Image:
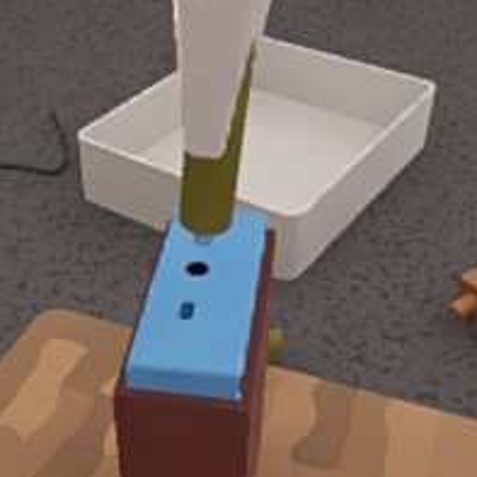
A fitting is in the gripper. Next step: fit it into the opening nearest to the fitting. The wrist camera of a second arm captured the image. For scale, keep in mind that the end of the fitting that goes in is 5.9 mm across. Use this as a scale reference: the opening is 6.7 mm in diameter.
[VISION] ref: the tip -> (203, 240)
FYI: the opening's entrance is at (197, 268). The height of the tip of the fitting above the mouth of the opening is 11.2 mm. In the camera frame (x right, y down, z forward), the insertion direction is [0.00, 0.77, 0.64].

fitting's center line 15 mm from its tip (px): (207, 197)
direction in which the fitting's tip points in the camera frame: [-0.07, 0.74, 0.67]
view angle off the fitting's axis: 51.2 degrees
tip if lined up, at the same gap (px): (197, 237)
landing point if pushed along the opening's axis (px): (203, 271)
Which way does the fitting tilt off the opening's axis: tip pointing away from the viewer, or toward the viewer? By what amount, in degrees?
2.8 degrees away
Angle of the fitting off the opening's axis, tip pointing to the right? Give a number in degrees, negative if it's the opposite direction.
-4.4
